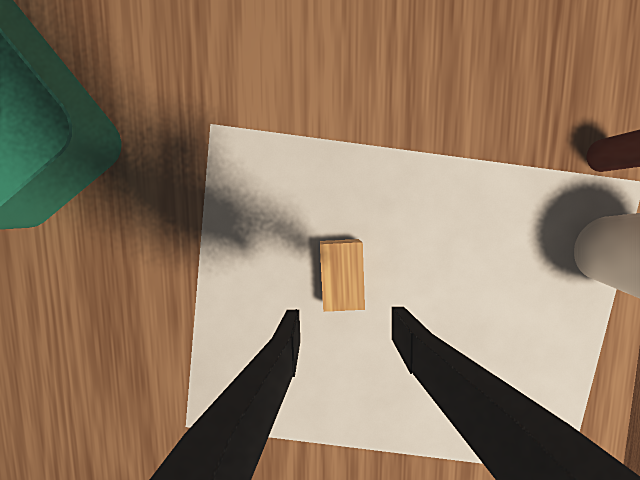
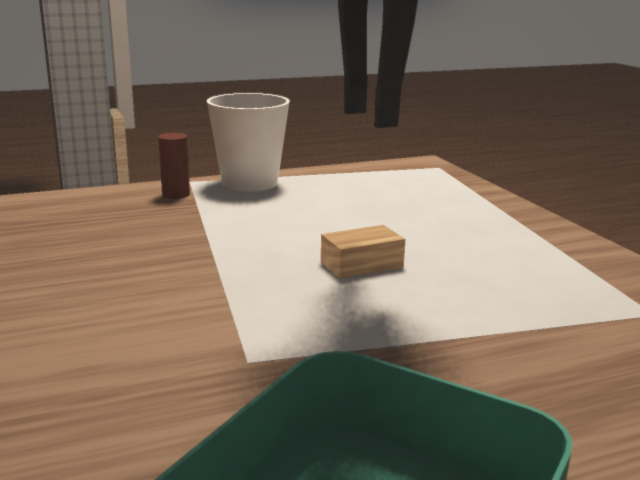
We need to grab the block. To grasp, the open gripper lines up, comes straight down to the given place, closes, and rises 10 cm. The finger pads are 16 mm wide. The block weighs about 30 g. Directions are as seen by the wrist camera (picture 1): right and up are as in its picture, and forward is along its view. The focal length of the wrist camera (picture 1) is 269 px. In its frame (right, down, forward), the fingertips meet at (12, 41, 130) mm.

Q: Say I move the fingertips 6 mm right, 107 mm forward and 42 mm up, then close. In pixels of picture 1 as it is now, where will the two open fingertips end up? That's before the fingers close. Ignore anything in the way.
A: (316, 238) and (365, 237)

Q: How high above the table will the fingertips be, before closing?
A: 9 mm

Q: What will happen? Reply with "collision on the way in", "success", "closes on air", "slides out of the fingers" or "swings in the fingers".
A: success

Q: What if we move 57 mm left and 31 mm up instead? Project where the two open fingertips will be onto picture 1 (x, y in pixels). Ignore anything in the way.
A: (181, 262) and (272, 259)

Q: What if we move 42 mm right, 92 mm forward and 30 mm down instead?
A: (359, 326) and (413, 324)

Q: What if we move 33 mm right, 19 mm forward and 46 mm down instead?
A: (361, 398) and (441, 396)

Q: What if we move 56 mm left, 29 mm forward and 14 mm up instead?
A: (207, 286) and (282, 284)
